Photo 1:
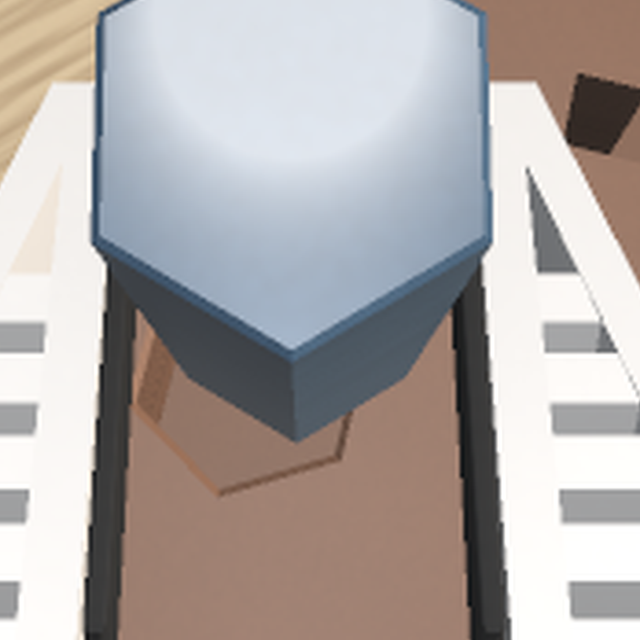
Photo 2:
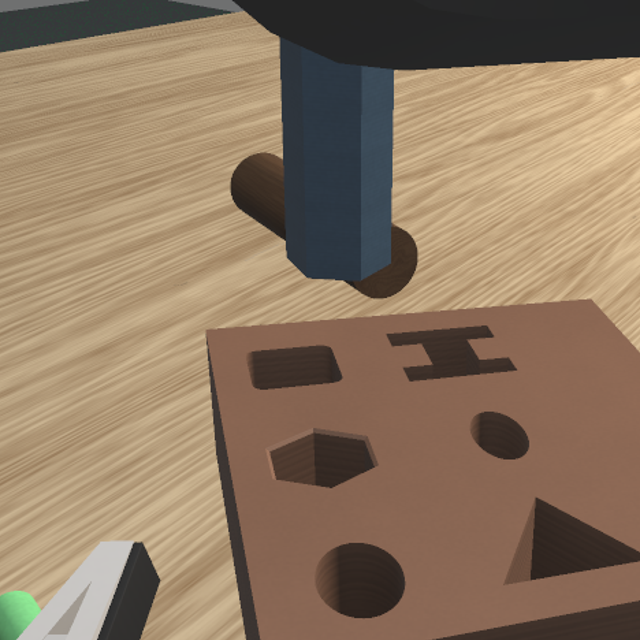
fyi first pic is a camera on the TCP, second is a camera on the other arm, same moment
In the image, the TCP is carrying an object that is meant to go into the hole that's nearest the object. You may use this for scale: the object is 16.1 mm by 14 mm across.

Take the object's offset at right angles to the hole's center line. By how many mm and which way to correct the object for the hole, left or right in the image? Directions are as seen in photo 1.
4 mm left
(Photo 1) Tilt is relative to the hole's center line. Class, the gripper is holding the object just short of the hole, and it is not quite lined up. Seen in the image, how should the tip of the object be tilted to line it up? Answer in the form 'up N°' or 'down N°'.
down 2.7°
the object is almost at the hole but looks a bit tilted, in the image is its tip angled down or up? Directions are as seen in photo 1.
its tip is angled up.
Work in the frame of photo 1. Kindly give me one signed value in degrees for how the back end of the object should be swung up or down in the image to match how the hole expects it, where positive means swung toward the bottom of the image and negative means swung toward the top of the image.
-2.7°
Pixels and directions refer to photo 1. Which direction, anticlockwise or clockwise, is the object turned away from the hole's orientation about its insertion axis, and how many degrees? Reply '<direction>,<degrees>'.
anticlockwise,14.1
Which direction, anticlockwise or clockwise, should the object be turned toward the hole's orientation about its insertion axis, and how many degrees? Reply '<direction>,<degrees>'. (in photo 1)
clockwise,14.1
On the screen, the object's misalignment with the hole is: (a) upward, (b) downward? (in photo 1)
(b) downward
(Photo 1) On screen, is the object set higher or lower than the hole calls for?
lower
